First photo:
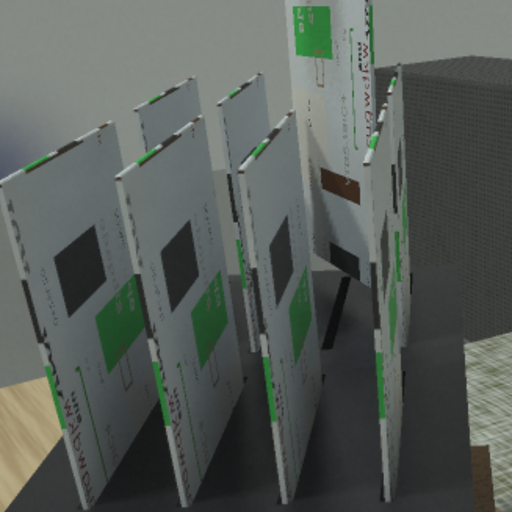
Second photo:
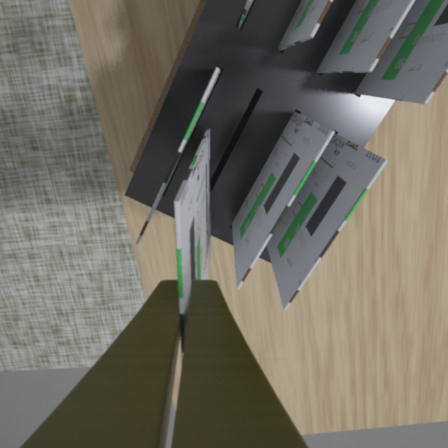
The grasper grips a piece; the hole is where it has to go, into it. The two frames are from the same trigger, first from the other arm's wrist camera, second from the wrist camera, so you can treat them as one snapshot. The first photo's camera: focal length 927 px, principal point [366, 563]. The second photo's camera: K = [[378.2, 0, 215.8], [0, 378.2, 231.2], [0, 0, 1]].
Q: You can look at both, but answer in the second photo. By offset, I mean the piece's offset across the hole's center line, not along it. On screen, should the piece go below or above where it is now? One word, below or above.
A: above

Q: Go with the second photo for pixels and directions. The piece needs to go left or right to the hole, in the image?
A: Right

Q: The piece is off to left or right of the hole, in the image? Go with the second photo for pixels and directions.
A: Left

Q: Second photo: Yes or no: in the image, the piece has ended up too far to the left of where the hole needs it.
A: Yes

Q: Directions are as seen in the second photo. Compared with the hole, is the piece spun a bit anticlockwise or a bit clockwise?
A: anticlockwise

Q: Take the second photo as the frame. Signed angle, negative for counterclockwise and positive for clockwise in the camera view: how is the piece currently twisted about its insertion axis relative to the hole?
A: -26.6°

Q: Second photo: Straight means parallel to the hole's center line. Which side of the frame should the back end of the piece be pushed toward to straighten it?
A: Right

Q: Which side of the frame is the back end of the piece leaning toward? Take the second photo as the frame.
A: Left

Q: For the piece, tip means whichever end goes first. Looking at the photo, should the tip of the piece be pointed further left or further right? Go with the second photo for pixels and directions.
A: It should be pointed further left.
